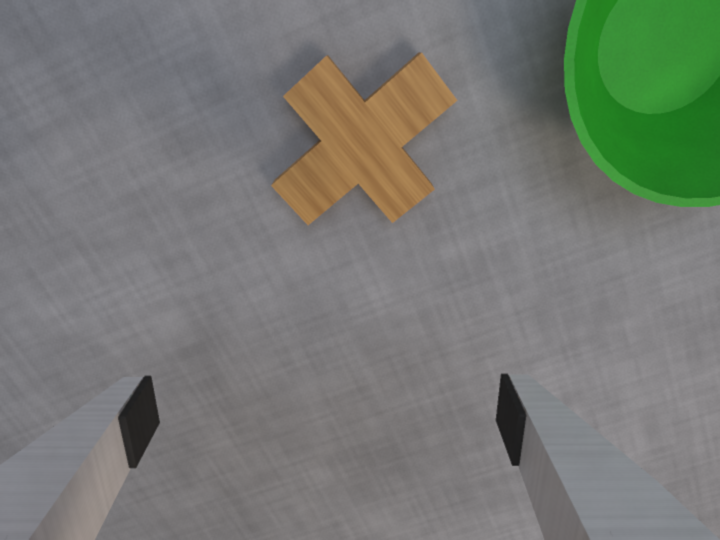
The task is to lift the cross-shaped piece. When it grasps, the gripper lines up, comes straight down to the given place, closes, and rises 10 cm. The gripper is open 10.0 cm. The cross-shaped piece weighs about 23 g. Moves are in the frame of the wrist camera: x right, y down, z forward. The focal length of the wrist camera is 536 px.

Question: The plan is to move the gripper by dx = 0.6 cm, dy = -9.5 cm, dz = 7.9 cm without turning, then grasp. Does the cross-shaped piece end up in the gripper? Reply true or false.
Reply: true
